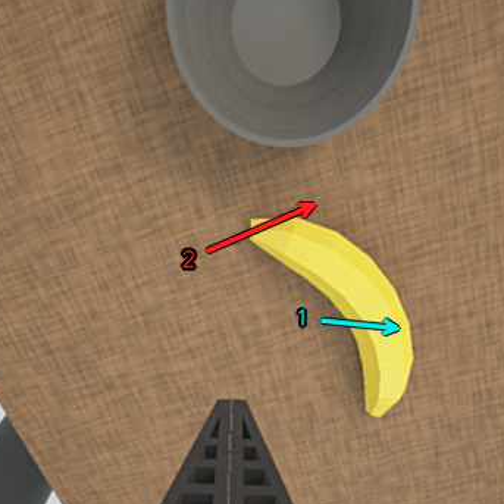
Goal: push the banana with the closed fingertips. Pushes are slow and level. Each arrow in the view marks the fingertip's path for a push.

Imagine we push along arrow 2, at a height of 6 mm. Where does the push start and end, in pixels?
From (208, 250) to (312, 205)

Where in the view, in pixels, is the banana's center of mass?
(357, 310)

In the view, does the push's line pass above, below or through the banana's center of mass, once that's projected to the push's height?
Above it

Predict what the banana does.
It slides, and turns clockwise by about 20° (seen from above).
